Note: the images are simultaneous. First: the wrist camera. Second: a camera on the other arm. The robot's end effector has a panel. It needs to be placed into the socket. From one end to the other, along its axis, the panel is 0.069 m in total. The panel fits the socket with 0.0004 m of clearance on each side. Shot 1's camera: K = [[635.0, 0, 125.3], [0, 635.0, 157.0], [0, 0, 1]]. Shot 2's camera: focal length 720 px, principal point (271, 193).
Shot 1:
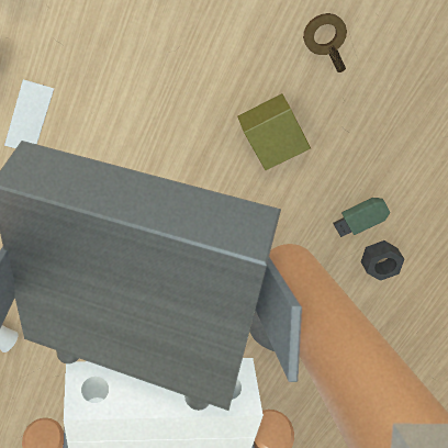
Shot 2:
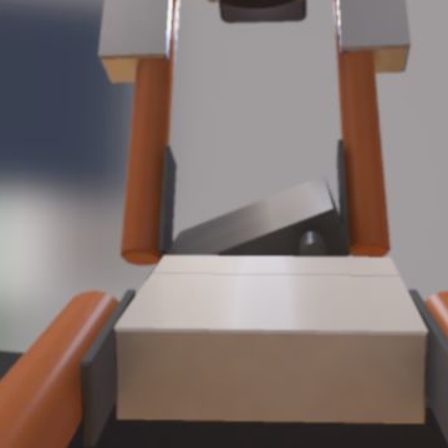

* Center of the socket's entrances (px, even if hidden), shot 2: (276, 290)
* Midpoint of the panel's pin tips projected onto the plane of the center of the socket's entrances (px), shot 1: (131, 387)
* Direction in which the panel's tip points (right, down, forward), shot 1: [0.00, 0.71, 0.71]
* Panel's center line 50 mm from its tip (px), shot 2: (255, 234)
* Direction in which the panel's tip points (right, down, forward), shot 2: [-0.03, 0.17, -0.98]
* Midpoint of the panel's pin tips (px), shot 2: (244, 282)
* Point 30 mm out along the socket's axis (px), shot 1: (166, 328)
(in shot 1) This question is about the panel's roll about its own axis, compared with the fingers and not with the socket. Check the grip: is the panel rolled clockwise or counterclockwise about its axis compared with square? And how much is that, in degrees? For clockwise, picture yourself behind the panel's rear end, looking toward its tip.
Clockwise, 20 degrees
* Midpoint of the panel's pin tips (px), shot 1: (131, 375)
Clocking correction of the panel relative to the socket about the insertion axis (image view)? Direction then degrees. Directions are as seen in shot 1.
CCW 22 deg
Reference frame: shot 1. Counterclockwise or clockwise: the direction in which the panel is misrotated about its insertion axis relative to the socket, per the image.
clockwise
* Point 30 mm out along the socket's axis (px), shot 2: (279, 256)
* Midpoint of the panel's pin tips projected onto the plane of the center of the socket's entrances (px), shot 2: (242, 291)
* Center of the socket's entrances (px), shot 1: (161, 387)
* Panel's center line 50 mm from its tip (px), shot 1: (132, 258)
